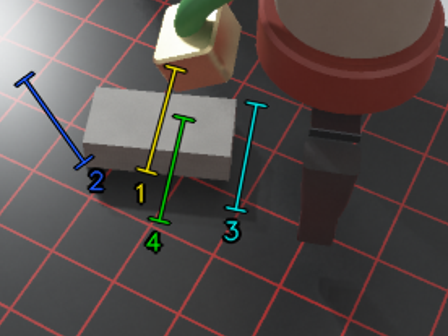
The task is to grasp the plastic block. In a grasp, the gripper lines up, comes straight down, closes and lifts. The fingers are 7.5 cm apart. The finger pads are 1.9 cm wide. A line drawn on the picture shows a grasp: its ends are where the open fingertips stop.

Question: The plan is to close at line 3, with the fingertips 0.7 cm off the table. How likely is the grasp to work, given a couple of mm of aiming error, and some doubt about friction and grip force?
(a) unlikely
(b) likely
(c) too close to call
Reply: a
